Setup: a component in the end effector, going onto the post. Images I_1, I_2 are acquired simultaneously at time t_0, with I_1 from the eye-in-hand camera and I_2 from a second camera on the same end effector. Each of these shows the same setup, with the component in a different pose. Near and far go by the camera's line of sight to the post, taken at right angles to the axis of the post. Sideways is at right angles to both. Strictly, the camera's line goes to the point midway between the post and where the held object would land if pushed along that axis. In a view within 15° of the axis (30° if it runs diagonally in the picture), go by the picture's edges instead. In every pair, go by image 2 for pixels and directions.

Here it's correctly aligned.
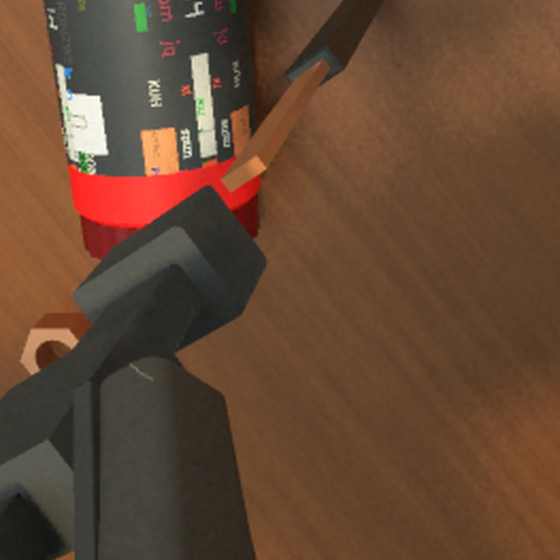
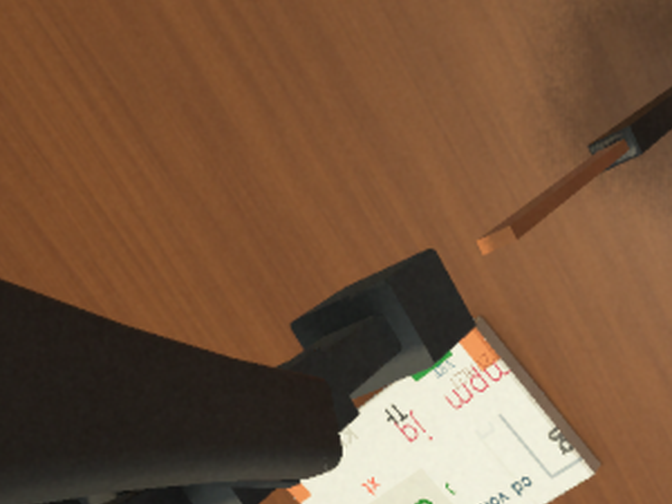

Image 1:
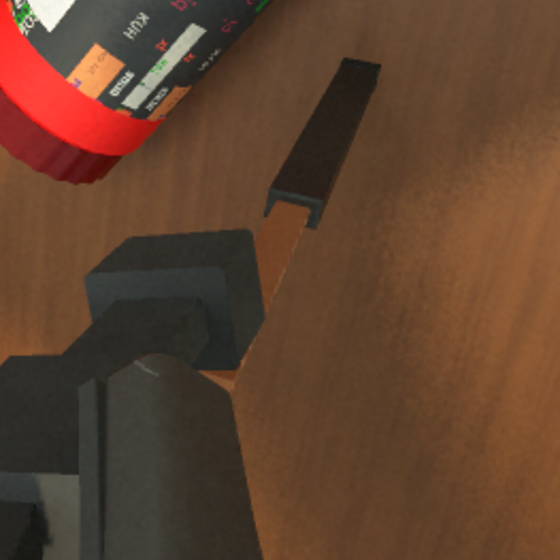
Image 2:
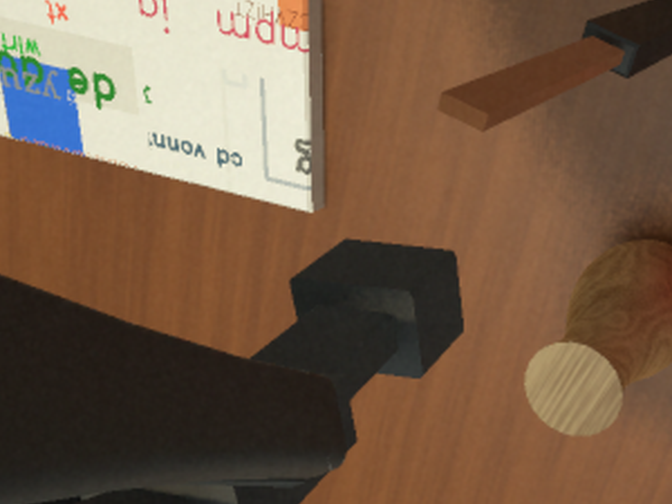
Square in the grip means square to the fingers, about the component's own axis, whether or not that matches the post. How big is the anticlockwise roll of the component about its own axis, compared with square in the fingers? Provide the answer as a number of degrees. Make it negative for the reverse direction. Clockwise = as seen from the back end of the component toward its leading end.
-27
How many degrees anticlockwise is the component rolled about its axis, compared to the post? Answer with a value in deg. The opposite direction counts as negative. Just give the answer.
+20
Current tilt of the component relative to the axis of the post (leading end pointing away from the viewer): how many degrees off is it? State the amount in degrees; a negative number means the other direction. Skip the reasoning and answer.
-2
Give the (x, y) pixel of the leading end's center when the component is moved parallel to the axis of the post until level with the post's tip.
[440, 261]
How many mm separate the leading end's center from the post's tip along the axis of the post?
10.4 mm

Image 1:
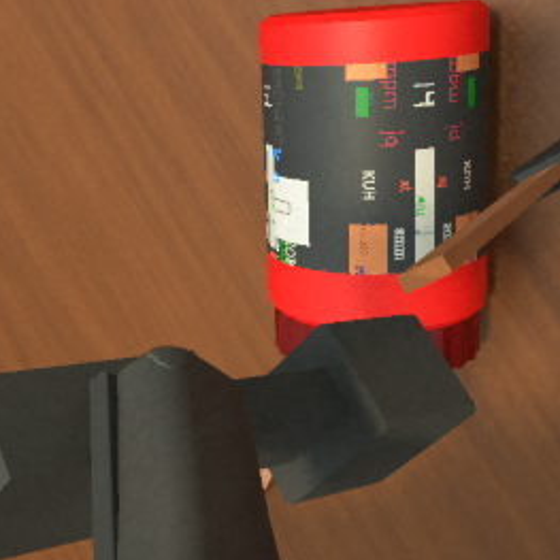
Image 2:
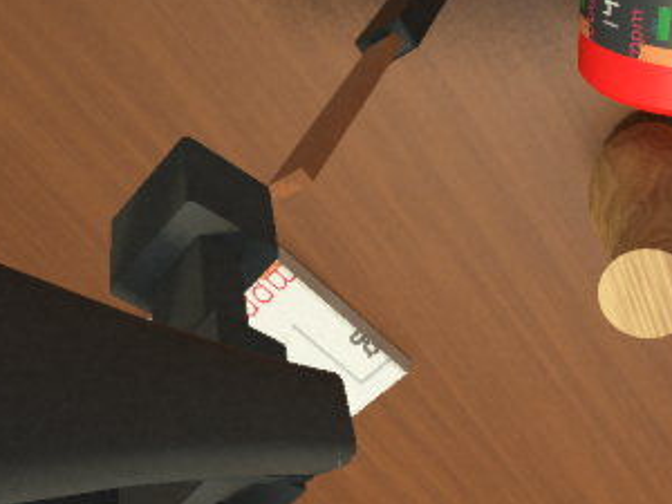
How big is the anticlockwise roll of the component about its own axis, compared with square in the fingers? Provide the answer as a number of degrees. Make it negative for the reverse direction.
+8
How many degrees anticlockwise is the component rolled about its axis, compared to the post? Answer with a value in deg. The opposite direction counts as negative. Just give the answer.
+13
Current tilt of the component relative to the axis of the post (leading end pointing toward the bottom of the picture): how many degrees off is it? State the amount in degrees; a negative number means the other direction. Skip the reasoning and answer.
-11
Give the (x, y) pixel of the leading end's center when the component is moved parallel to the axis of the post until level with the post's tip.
[249, 135]
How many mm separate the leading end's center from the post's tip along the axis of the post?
21.7 mm

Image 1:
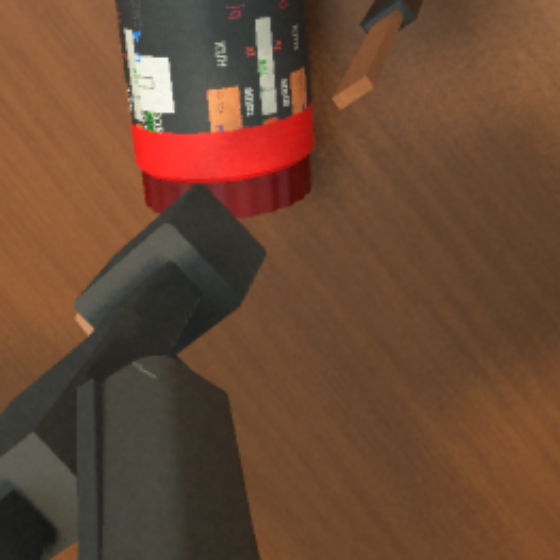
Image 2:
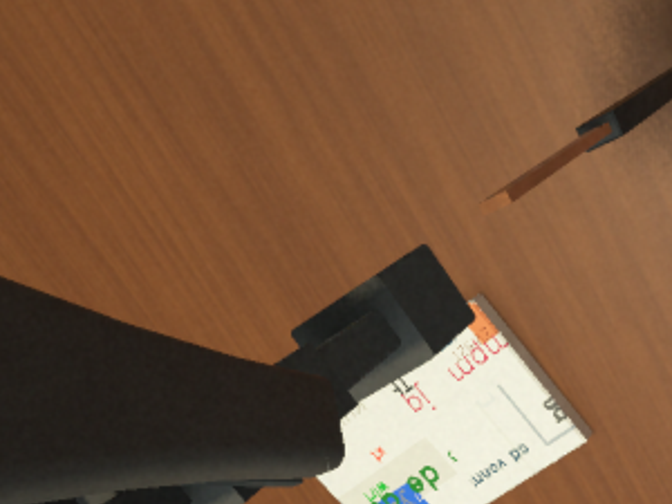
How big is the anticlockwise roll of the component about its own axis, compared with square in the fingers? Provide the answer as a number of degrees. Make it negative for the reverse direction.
+7
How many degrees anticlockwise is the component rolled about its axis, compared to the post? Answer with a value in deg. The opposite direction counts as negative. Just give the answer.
+7
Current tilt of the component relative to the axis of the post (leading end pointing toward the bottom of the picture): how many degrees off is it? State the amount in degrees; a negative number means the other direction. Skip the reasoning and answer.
0
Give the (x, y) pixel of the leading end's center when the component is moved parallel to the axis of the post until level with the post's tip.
[558, 193]
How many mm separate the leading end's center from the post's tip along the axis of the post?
56.9 mm

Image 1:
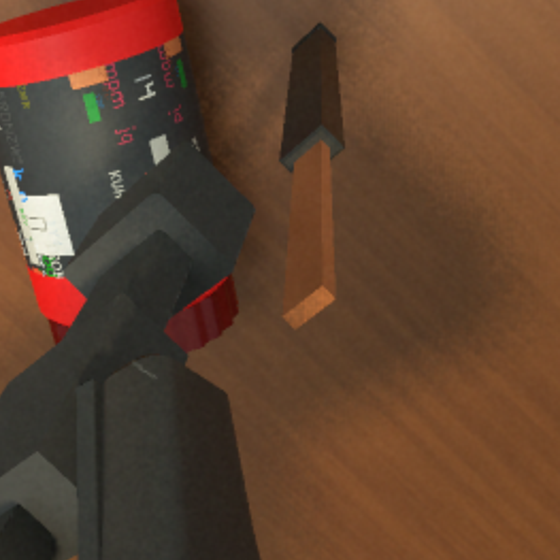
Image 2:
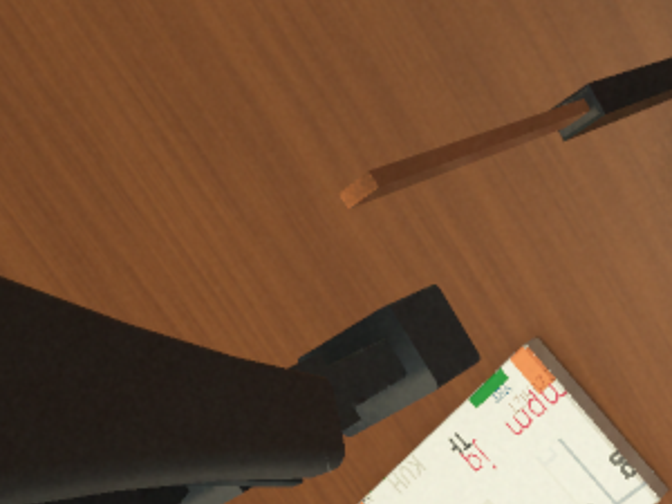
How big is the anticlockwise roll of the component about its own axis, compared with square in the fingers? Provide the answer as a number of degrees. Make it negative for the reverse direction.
+6
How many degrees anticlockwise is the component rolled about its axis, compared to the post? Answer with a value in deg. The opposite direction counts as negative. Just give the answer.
0
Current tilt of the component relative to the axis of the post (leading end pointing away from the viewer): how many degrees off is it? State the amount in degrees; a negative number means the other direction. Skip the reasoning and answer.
+10
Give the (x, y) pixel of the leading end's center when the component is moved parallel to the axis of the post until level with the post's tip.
[448, 327]
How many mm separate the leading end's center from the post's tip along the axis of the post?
7.5 mm
